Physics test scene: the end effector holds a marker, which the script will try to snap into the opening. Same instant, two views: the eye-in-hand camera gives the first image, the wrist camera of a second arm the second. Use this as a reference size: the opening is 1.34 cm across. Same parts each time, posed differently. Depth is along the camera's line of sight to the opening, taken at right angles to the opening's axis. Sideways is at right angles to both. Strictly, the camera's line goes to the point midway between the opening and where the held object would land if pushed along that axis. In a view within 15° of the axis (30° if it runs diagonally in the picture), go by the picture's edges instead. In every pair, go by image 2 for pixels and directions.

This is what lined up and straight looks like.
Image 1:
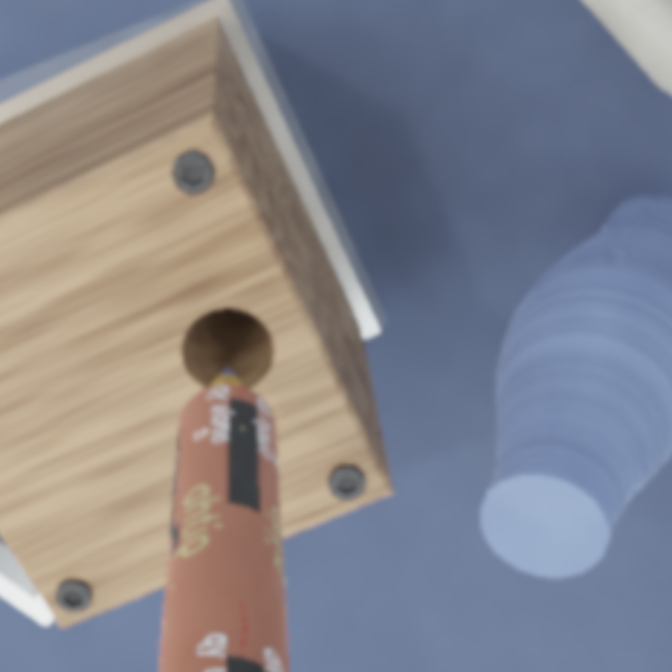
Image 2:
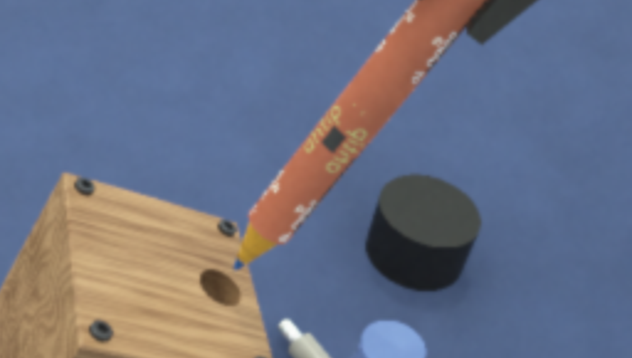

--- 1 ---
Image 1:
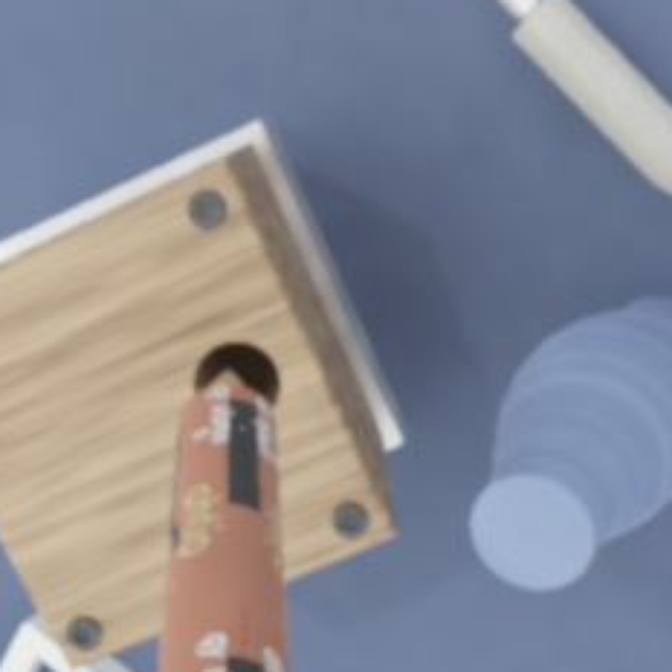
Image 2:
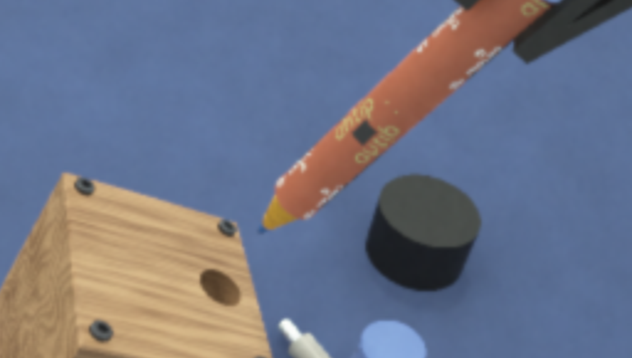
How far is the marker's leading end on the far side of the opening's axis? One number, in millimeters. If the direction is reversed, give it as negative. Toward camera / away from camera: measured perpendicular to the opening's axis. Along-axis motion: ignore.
5.2
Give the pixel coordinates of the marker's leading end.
[259, 231]

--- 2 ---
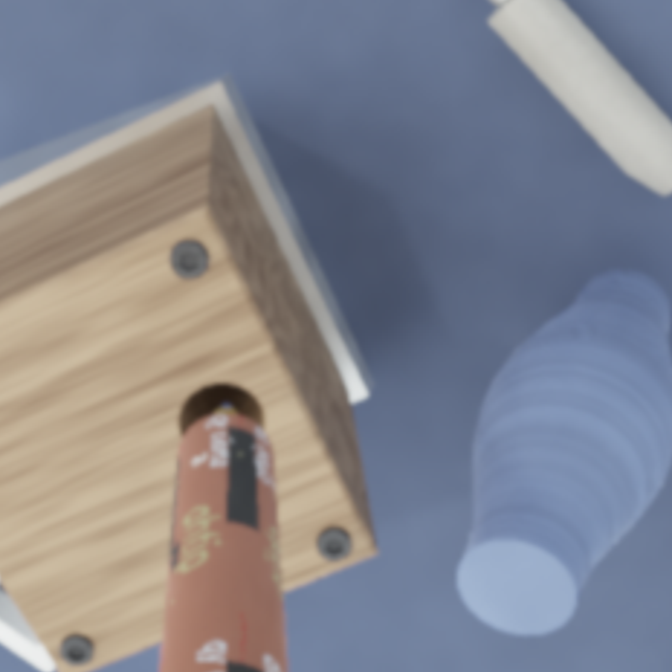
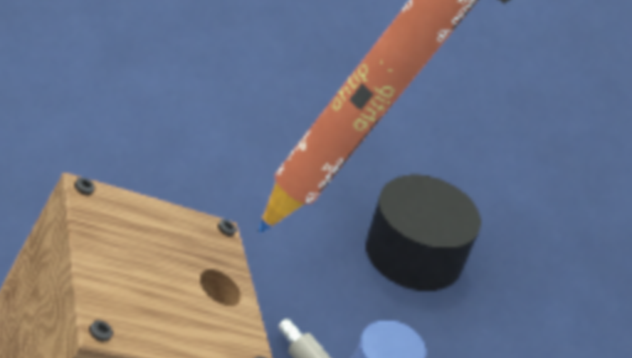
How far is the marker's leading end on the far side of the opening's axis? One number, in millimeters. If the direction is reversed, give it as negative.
9.5
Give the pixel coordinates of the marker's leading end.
[260, 231]

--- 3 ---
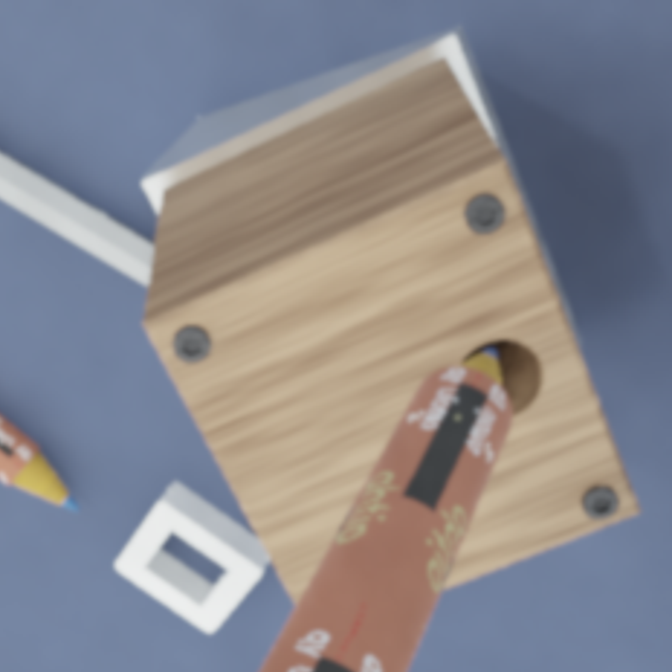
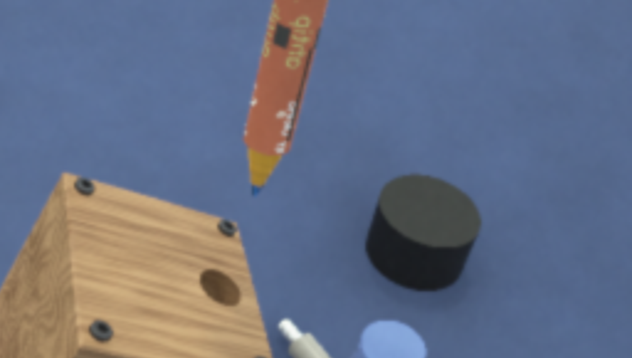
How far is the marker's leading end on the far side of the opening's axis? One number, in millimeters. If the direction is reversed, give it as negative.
12.9
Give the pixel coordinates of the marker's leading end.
[254, 194]
